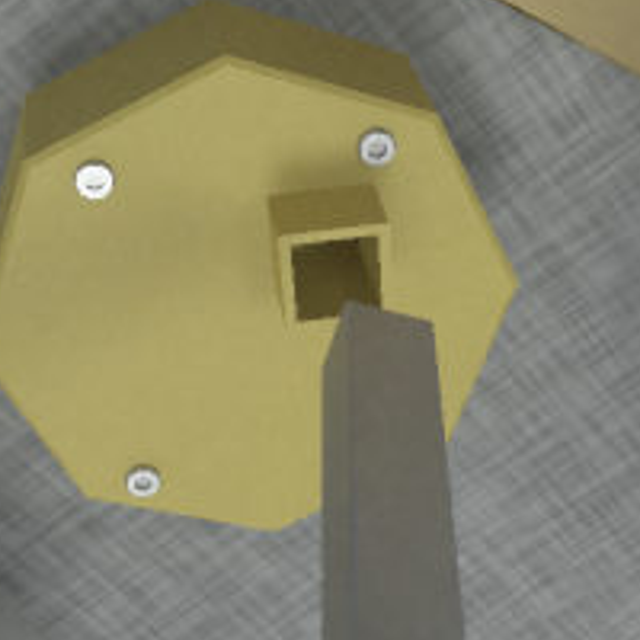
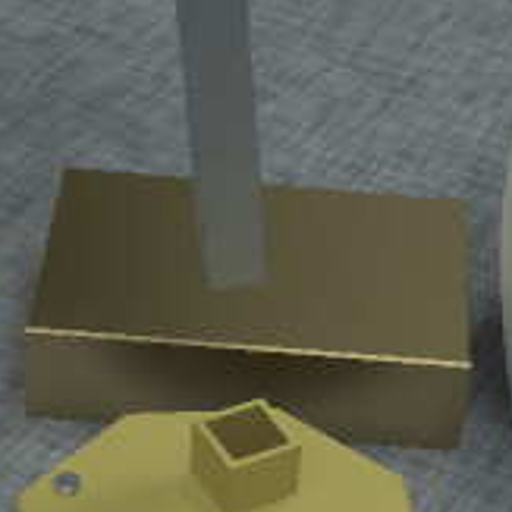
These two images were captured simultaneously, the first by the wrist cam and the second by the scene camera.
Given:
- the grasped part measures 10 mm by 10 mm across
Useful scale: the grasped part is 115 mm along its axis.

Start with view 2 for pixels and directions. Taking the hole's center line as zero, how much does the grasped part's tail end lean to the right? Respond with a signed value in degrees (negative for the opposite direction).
-6
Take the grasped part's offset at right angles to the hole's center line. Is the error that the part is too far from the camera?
Yes
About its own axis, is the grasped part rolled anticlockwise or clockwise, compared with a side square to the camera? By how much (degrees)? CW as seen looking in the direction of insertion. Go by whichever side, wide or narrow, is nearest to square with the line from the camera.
Anticlockwise, 6°
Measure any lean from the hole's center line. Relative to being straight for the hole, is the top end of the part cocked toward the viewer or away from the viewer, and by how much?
Toward the viewer, 6°
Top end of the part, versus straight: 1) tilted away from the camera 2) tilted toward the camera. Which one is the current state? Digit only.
2
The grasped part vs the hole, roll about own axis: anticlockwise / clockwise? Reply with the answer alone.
Clockwise
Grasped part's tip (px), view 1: (377, 348)
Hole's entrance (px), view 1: (337, 279)
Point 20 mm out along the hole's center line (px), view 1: (363, 360)
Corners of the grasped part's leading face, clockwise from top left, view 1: (345, 299), (435, 321), (406, 394), (319, 374)
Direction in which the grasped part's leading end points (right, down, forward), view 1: [-0.03, -0.59, 0.80]
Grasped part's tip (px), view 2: (233, 265)
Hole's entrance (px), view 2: (246, 432)
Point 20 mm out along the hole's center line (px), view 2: (252, 343)
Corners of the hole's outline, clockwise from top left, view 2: (203, 422), (259, 404), (290, 442), (234, 461)
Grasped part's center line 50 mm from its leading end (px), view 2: (212, 21)
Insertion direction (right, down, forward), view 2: [-0.07, 0.78, 0.62]
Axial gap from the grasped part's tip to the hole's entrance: 30.7 mm
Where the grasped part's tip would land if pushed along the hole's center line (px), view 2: (225, 404)
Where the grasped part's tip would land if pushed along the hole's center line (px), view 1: (334, 221)
